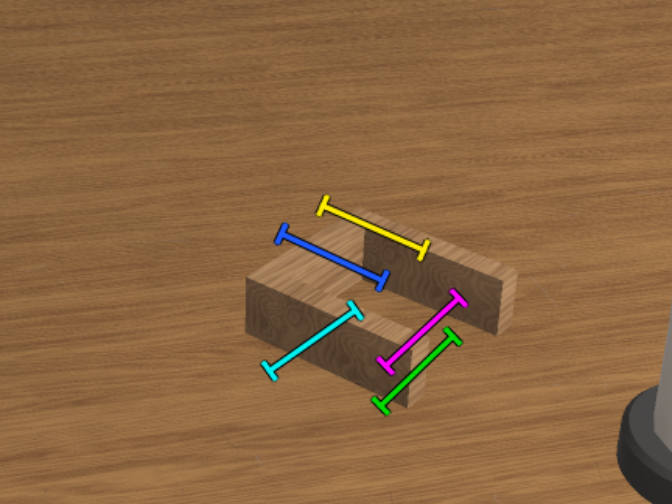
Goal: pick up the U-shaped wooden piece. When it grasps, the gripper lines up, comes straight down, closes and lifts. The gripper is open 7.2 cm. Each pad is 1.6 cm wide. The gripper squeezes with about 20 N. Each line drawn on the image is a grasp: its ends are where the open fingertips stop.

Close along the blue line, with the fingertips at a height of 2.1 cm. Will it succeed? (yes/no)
yes
